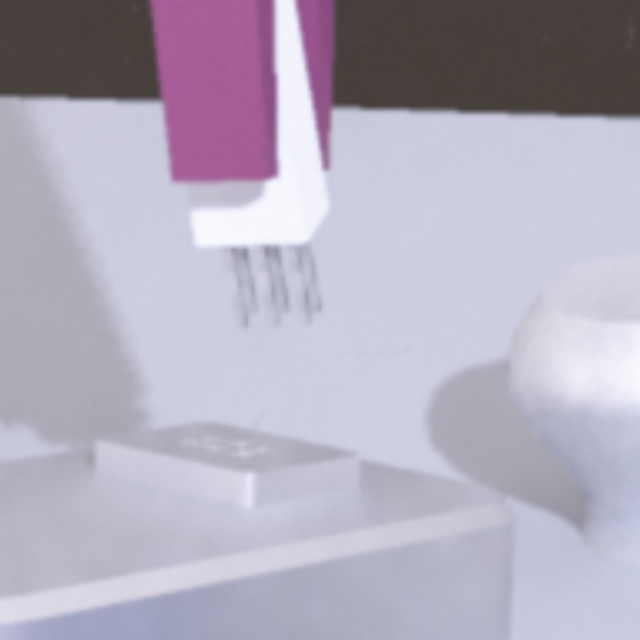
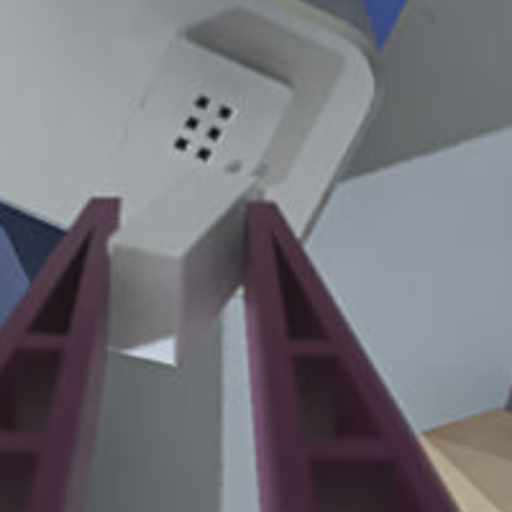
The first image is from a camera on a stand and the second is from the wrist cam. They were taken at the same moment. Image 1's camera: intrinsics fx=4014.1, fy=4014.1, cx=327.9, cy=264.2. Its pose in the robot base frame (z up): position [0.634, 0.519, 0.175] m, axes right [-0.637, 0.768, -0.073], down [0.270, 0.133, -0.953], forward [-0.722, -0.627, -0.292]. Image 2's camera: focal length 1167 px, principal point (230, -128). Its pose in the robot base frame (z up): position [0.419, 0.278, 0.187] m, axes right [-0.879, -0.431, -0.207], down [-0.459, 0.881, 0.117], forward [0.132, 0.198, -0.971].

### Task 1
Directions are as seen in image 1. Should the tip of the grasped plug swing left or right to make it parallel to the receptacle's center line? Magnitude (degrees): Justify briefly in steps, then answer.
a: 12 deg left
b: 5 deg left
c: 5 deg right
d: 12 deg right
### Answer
Tip at (279, 318)
10 mm back along its center line: (258, 197)
If it were straight, that would be at (286, 187)
The difference has a component of 27.8 px left
At about 13.33 px/mm, that's 27.8 / 13.33 = 2.1 mm
Its tail end leans asin(2.1 / 10) = 12° that way, so its tip points right
Answer: a
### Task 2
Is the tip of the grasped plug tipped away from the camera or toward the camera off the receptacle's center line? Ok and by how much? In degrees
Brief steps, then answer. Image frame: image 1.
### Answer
If it were straight, the grasped plug would be seen about 81° from end-on
It's seen about 67° from end-on
Its tail end leans 81 - 67 = 14° toward the camera, so its tip points away from the camera
Answer: 14 deg away
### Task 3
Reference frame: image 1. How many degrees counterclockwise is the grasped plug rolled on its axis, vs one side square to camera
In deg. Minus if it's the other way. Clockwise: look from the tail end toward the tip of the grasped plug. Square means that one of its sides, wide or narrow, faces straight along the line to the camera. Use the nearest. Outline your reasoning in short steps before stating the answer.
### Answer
Across its tip, its midline runs from (242, 319) to (315, 317)
Square to the camera, that would run from (241, 325) to (317, 312)
So it's rolled about 20° clockwise
Answer: -20
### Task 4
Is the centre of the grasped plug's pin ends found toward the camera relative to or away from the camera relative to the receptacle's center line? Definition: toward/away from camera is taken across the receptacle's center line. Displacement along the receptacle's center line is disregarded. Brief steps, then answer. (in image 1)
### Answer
Image 1: tip at (279, 318), receptacle at (228, 446)
Image 2: tip at (248, 191), receptacle at (203, 129)
Let g be the gap along the axis, d the offset away from image 1's camera, and s the offset to the right in image 1
s ≈ 3.3 mm
In image 1 it looks 9.8 mm out along the axis: 0.98 g + 0.19 d = 9.8
In image 2 it looks 5.0 mm across the axis (right is positive): 0.93 d + 0.36 s = 5.0
Solving: g = 9.2 mm, d = 4.1 mm
Answer: away
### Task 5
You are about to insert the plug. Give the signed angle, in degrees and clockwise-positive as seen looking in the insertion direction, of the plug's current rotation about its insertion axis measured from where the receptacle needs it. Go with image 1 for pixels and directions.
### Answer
-23°
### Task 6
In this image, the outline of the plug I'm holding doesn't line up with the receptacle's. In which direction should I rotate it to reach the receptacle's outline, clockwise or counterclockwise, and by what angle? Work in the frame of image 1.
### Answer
Clockwise, 23°.
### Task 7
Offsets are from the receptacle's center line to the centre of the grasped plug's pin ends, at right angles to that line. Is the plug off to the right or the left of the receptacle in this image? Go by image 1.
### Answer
The right
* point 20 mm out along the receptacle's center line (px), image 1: (242, 181)
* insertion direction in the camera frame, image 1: [-0.06, 0.99, 0.14]
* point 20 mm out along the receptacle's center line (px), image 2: (192, 227)
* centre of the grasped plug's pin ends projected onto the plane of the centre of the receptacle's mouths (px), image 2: (249, 149)
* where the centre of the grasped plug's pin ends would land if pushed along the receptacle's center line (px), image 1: (272, 438)
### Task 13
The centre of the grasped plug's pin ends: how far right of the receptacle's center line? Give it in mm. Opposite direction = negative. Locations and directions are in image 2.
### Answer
4.9
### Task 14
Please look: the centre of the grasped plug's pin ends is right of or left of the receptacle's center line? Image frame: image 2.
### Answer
right
